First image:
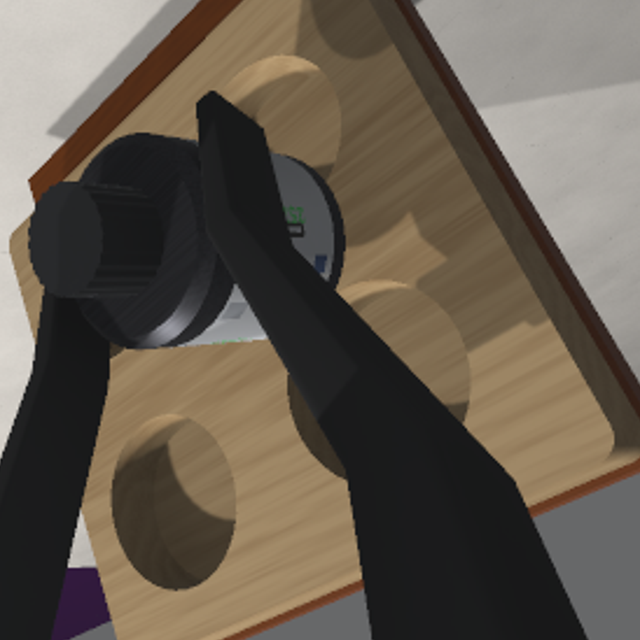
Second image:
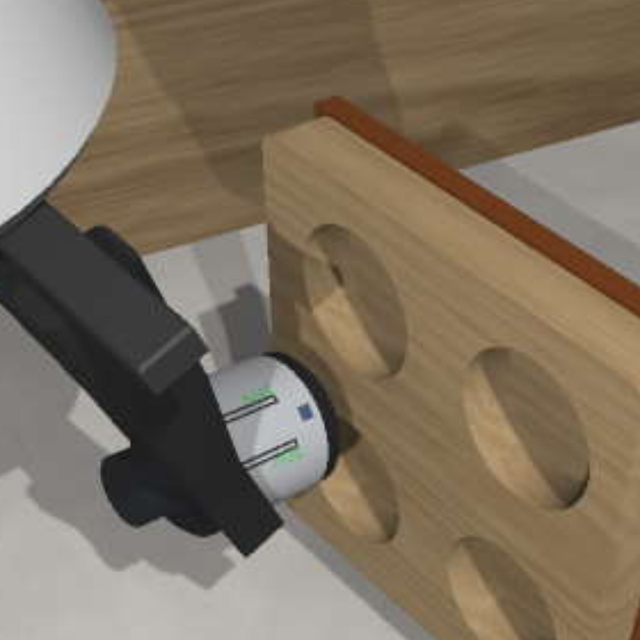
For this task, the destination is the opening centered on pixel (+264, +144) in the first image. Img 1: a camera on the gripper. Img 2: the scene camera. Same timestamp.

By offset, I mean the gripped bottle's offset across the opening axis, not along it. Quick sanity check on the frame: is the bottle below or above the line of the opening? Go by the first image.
Below

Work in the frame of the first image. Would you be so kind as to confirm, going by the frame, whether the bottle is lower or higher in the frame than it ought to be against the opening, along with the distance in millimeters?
Lower, 18 mm

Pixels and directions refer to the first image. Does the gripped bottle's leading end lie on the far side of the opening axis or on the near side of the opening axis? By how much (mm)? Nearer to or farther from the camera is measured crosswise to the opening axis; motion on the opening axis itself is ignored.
Near side, 24 mm

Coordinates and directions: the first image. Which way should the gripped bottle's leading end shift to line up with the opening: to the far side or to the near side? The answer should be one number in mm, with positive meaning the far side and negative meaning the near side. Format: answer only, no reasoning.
24

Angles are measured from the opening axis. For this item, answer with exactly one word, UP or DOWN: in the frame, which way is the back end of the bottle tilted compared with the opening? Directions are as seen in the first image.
DOWN

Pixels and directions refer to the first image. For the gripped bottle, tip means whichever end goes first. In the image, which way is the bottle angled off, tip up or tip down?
Tip up

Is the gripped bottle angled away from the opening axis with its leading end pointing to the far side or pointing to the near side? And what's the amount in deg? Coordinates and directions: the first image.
Far side, 3°

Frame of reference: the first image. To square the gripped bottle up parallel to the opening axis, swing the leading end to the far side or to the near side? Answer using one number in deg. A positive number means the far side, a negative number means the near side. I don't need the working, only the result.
-3
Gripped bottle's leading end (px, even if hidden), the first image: (272, 246)
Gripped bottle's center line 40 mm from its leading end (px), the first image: (110, 241)
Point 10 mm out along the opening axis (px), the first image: (233, 132)
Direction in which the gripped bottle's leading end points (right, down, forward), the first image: [0.69, -0.03, 0.72]
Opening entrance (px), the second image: (352, 480)
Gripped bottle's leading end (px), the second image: (298, 415)
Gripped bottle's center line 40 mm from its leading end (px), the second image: (158, 476)
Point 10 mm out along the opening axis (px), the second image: (322, 496)
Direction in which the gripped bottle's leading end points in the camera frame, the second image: [0.65, -0.40, 0.65]
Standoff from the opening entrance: 16 mm
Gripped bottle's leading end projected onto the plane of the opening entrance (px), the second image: (350, 389)
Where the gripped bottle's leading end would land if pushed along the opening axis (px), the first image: (322, 259)

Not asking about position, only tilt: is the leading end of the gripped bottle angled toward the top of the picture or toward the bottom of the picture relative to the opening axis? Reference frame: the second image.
Down

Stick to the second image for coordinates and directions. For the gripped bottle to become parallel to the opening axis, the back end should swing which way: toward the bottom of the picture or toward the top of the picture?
Down
